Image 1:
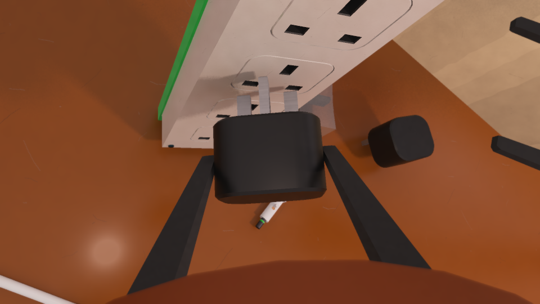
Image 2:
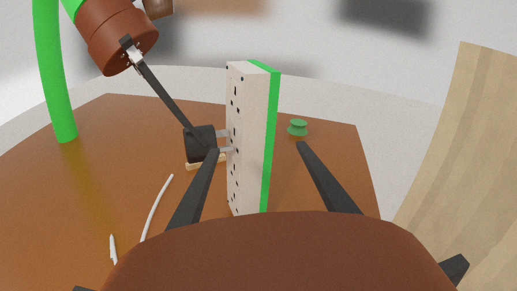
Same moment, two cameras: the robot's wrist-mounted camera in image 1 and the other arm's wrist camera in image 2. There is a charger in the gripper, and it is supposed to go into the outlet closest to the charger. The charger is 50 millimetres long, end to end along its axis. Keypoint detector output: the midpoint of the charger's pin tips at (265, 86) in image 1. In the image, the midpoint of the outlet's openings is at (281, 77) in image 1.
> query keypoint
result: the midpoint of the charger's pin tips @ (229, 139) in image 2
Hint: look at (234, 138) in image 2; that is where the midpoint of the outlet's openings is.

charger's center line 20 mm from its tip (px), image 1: (267, 129)
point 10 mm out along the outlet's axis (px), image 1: (283, 98)
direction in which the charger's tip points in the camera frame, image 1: [-0.06, -0.97, 0.22]
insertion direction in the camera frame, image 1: [-0.07, -0.97, 0.23]
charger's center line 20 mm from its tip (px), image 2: (212, 141)
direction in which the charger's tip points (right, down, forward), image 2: [0.93, -0.15, 0.34]
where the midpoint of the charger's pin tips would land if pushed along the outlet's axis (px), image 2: (232, 138)
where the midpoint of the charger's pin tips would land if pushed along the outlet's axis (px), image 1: (264, 79)
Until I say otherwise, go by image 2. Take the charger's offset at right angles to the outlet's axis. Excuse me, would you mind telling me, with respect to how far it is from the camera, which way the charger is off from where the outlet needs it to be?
Too far from the camera
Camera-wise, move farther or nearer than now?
Nearer
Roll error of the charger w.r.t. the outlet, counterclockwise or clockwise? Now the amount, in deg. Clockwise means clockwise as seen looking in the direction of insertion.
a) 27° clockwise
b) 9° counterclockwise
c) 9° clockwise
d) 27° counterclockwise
d
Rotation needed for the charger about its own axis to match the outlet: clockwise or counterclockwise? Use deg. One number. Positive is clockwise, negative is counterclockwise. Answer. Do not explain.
27
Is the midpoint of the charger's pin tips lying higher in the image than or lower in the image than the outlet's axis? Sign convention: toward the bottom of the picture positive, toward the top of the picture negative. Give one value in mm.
0.2
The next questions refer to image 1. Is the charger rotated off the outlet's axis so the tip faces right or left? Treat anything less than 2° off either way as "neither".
neither
